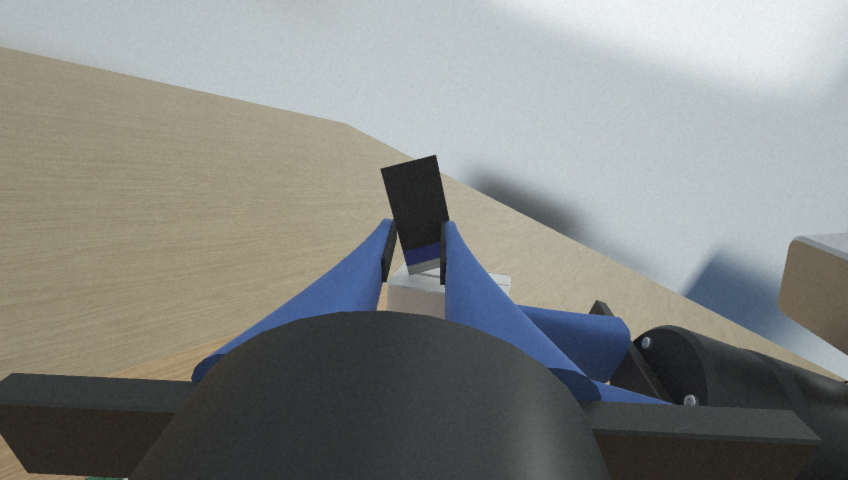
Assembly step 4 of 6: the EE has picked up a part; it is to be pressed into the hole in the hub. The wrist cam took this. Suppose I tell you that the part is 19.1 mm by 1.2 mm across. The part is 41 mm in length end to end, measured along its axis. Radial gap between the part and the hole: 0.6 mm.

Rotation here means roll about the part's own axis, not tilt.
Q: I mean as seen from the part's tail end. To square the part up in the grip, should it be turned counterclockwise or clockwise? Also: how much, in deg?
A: clockwise, 11 degrees
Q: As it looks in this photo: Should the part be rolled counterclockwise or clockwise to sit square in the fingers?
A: clockwise
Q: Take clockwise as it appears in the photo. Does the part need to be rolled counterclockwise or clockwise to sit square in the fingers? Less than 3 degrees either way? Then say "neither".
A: clockwise
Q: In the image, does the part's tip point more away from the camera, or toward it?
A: away
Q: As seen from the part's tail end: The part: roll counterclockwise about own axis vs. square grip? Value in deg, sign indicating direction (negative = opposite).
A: +11
